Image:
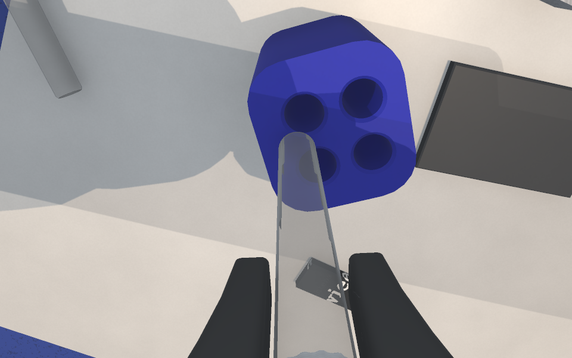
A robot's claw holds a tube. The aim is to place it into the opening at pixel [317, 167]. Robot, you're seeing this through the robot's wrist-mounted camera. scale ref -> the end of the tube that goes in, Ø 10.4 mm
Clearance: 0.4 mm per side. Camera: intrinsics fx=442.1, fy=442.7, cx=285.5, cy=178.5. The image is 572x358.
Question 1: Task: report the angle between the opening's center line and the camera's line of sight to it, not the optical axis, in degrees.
25
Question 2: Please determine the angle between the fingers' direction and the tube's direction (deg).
2
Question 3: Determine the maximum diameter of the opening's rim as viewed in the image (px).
38
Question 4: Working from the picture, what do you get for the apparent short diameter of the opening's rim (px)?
34
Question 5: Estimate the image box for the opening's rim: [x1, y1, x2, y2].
[298, 149, 337, 184]
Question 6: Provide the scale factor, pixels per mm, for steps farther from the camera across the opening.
3.1
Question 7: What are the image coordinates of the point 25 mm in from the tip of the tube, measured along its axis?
(300, 185)
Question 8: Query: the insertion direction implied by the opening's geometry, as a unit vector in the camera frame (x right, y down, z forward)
[0.00, -0.44, 0.90]
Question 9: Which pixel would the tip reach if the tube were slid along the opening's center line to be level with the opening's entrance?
(296, 145)
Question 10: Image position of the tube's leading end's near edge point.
(295, 132)
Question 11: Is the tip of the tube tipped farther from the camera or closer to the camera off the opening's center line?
farther
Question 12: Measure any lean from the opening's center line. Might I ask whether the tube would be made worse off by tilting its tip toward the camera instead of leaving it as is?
No
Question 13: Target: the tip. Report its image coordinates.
(297, 148)
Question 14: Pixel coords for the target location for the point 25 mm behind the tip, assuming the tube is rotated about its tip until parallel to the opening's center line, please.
(299, 189)
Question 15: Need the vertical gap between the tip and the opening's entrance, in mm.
2.2
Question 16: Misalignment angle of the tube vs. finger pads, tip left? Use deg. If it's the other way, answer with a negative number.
1
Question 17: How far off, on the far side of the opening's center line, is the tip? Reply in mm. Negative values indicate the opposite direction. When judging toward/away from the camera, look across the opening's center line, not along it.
-7.6
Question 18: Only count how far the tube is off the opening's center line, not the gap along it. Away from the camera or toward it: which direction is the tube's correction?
Away from the camera.
